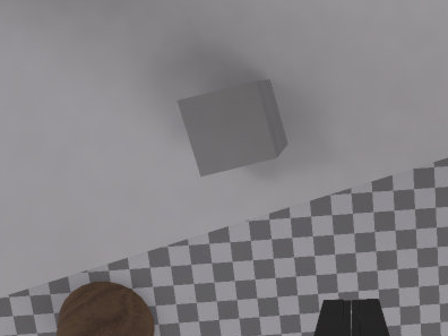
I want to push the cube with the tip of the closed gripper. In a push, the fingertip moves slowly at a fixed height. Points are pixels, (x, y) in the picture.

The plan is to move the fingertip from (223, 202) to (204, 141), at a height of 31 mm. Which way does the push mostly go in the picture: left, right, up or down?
up

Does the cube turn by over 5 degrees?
Yes
